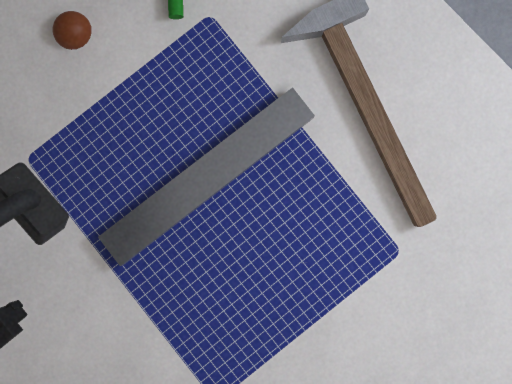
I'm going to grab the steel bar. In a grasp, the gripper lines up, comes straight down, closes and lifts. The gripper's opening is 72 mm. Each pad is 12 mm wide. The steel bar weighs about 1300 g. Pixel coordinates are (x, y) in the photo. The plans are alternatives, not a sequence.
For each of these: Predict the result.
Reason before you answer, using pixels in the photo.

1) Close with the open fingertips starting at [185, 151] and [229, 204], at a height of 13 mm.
Way in: clear.
The fingers overlap it by 5 mm from their tips.
Width at the pads: 38 mm
Once gripped, the pads press on it head-on.
Weight: about 1300 g
Center of mass: [207, 176], 1 mm horizontally from the middle of where it's gripped
The pads can hold that.
Answer: It's held firmly, and lifts cleanly.

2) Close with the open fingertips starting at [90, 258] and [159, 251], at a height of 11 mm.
Way in: clear.
The fingers overlap it by 7 mm from their tips.
They meet a corner or a slope.
That's too steep for friction to hold.
Answer: It slips out as the fingers close.

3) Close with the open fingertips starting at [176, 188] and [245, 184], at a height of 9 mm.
Way in: a finger hits the steel bar at [170, 194].
Answer: A finger hits the steel bar on the way in.

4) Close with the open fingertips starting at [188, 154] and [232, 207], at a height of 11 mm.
Way in: clear.
The fingers overlap it by 6 mm from their tips.
Width at the pads: 38 mm
Once gripped, the pads press on it head-on.
Weight: about 1300 g
Center of mass: [207, 176], 1 mm horizontally from the middle of where it's gripped
The pads can hold that.
Answer: It's held firmly, and lifts cleanly.

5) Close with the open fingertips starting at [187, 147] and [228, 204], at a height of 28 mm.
Way in: clear.
Between the pads: nothing. They close 10 mm short of it.
Answer: The fingers miss it, and close on air.

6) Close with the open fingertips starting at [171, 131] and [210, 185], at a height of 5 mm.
Way in: a finger hits the steel bar at [218, 186].
Answer: A finger hits the steel bar on the way in.

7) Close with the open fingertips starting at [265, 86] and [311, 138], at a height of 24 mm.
Way in: clear.
Between the pads: nothing. They close 6 mm short of it.
Answer: The fingers miss it, and close on air.

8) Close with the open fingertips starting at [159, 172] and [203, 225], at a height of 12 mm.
Way in: clear.
The fingers overlap it by 6 mm from their tips.
Width at the pads: 38 mm
Once gripped, the pads press on it head-on.
Weight: about 1300 g
Center of mass: [207, 176], 36 mm horizontally from the middle of where it's gripped
That's more twist than the pads can resist.
Answer: It swings in the fingers, since they grip too far from its center of mass.
